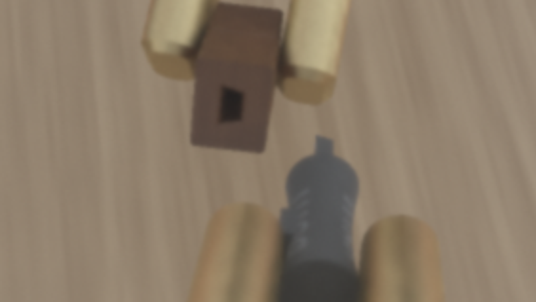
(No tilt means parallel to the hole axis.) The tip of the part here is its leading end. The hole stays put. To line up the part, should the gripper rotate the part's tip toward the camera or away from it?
Rotate the tip 2° away from the camera.

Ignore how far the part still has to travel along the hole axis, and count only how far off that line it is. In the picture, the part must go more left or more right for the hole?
More left

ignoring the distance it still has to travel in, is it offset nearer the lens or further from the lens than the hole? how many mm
further from the lens, 3 mm
